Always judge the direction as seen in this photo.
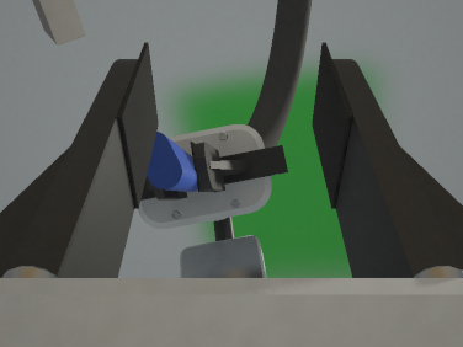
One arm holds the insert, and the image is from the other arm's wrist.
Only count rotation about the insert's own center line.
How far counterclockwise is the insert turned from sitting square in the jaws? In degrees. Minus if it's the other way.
18
